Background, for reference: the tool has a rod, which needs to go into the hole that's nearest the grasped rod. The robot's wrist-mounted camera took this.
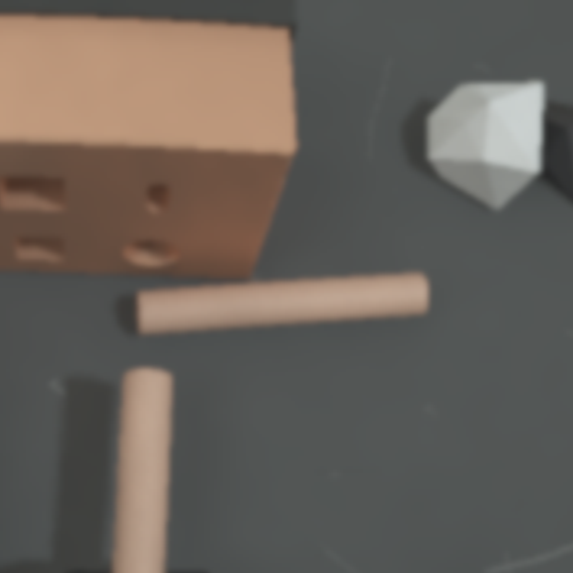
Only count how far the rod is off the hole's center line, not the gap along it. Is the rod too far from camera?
No
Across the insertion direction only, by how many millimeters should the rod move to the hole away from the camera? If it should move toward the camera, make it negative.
+5.4 mm
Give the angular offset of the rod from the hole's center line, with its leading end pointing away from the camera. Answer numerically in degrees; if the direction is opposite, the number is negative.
0.5
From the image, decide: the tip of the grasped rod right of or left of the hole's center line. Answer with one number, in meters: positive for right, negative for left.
-0.0002
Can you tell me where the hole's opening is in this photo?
(151, 253)
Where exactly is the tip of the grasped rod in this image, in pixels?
(147, 377)
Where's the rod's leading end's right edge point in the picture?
(171, 378)
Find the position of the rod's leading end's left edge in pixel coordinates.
(124, 376)
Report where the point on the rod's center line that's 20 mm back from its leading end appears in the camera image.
(142, 490)
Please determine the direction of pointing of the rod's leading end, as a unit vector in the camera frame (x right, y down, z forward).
[0.04, -0.94, 0.34]
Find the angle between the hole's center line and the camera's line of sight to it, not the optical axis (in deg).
64.1
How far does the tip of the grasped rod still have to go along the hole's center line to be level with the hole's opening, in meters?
0.0265 m
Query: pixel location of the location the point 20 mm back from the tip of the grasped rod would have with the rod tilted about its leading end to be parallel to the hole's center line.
(145, 490)
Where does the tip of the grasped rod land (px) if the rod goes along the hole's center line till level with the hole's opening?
(151, 240)
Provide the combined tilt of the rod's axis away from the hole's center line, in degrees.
1.5
